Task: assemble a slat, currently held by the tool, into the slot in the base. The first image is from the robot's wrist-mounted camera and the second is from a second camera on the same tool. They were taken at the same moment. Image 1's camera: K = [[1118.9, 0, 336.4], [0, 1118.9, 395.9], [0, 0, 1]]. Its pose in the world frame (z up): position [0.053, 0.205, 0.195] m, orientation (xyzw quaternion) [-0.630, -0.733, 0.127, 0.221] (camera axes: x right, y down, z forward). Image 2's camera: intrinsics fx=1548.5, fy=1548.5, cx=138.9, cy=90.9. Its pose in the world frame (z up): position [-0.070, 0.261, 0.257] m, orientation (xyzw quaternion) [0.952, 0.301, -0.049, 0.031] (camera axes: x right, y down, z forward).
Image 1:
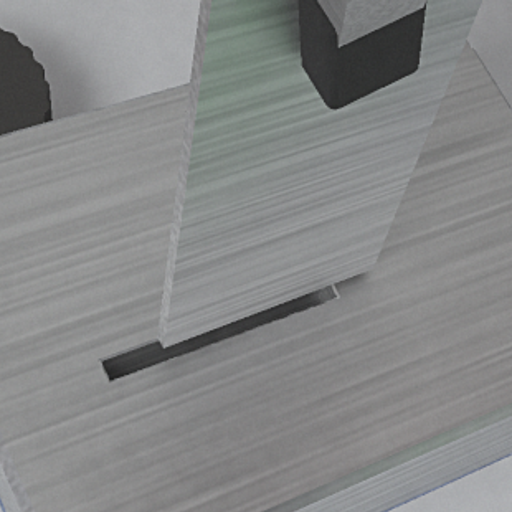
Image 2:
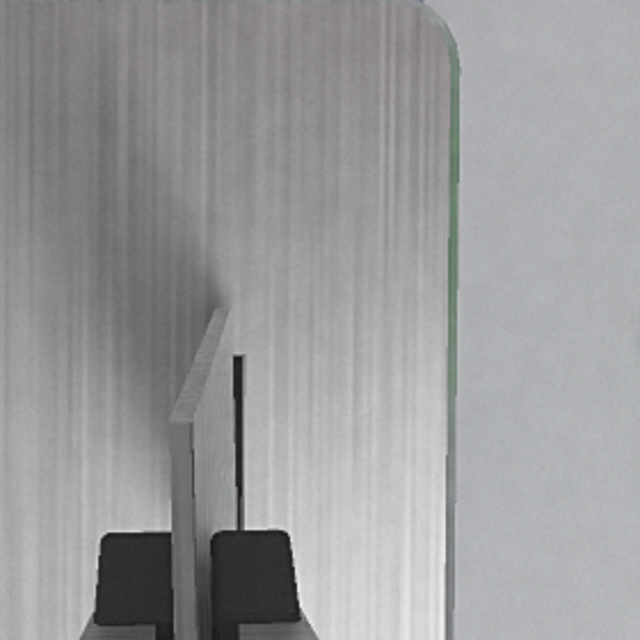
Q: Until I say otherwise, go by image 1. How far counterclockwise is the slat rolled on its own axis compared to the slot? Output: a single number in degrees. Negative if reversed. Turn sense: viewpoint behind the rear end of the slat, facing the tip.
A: 2
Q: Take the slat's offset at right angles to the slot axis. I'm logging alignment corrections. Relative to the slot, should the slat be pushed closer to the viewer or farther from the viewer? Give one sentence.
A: It should be pushed closer to the viewer.
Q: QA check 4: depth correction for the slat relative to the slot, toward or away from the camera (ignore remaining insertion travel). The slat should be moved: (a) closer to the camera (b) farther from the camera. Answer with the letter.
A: a
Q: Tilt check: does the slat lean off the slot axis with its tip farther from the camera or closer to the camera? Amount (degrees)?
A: 5° closer
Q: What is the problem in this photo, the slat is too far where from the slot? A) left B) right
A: B
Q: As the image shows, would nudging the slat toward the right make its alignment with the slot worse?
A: Yes
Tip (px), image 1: [269, 302]
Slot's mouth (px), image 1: [223, 327]
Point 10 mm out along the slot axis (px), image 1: [231, 298]
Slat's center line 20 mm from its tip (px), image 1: [290, 229]
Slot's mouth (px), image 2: [228, 500]
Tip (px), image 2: [227, 447]
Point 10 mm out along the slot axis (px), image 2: [231, 522]
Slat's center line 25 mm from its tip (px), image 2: [218, 491]
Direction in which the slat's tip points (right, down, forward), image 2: [0.10, 0.01, 0.99]
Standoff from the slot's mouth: 2.4 mm
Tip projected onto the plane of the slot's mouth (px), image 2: [226, 443]
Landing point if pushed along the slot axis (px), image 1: [267, 309]
